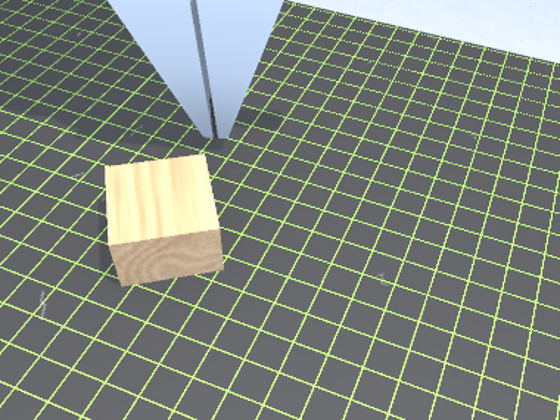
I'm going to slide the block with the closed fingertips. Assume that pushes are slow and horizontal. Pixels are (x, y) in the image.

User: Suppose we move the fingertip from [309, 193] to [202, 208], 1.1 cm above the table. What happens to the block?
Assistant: It slides along with almost no turn.
